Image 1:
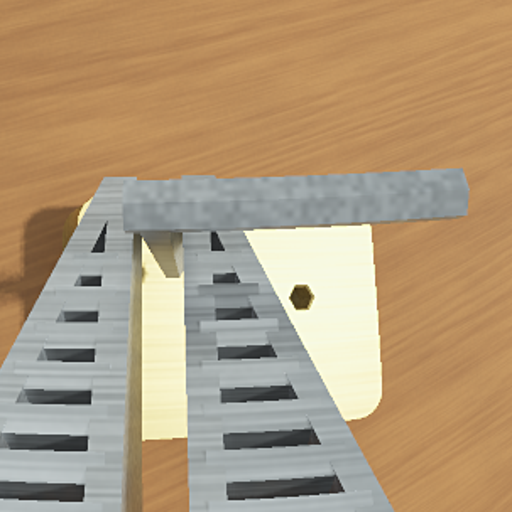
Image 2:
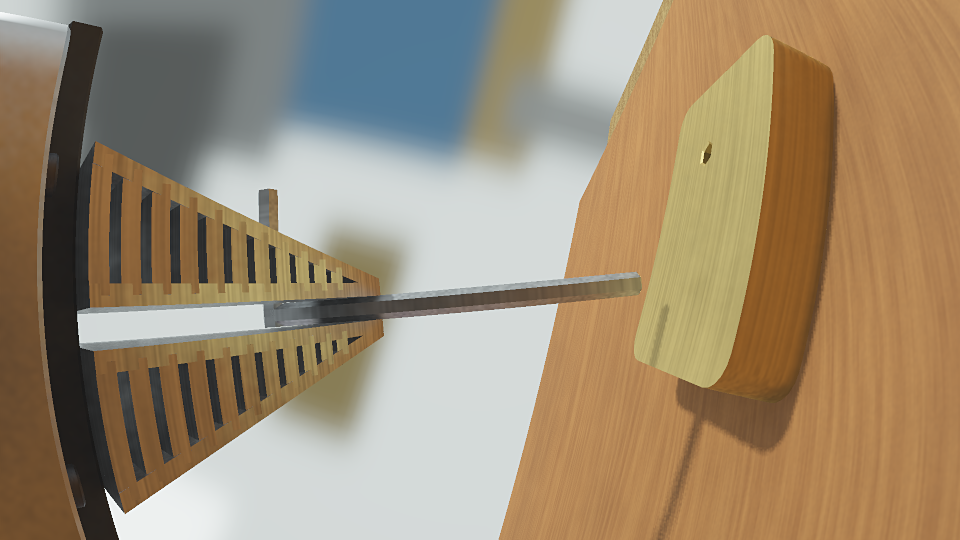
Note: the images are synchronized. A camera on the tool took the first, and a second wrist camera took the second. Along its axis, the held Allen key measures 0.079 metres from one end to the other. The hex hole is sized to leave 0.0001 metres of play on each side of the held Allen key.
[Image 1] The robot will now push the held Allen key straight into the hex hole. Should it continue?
Not yet. Swing the held Allen key's back end 21 degrees away from the camera, pivoting on its tip. Shift the held Allen key 1.08 cm down in the image and 2.85 cm away from the camera. Then push it straight in.
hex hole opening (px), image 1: (301, 297)
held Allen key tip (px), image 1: (172, 266)
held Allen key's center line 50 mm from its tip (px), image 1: (163, 238)
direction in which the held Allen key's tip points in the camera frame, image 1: [-0.03, 0.33, 0.94]
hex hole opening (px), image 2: (706, 153)
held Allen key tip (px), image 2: (638, 283)
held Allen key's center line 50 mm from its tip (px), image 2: (395, 306)
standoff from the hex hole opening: 0.70 cm
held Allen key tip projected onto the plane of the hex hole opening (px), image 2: (668, 292)
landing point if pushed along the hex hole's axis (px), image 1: (160, 270)
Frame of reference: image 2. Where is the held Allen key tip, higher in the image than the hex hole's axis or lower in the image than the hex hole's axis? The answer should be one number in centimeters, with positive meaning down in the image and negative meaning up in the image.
3.03
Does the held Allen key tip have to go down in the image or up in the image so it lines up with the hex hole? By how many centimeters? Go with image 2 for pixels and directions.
up, 3.03 cm
